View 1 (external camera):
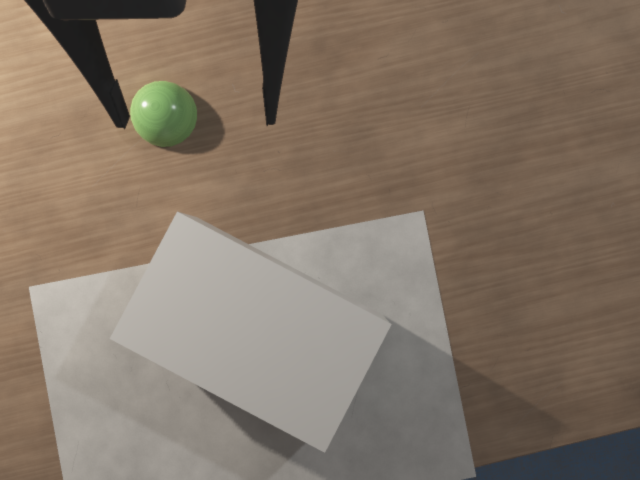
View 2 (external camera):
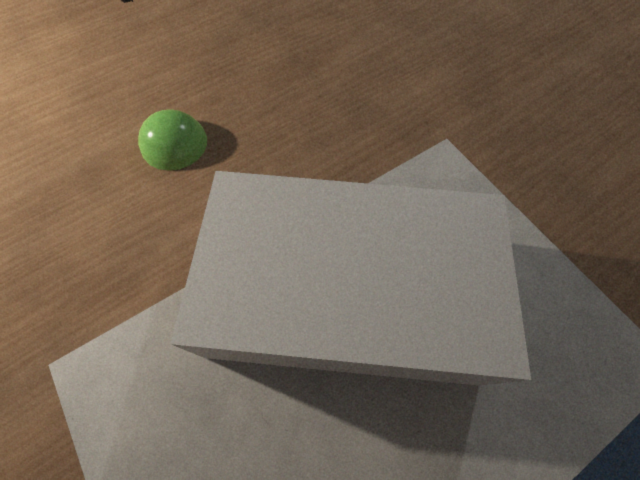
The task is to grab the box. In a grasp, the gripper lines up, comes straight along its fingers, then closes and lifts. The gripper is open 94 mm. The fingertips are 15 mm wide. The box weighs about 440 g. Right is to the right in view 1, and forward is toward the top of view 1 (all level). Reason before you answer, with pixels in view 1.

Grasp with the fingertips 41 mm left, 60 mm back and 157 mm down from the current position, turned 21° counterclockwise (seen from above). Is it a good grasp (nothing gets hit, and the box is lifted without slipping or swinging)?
Open fingertips: (148, 241) and (237, 205)
Their height above the table: 4 mm
Way in: a finger hits the table at (237, 200).
Answer: No.
